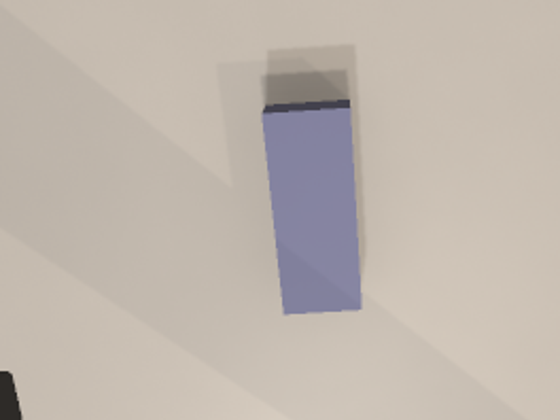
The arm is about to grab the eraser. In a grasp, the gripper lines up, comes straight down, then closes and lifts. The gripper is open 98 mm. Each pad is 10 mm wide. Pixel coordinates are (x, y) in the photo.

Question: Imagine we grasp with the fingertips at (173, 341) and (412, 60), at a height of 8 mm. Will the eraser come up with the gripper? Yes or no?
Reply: Yes
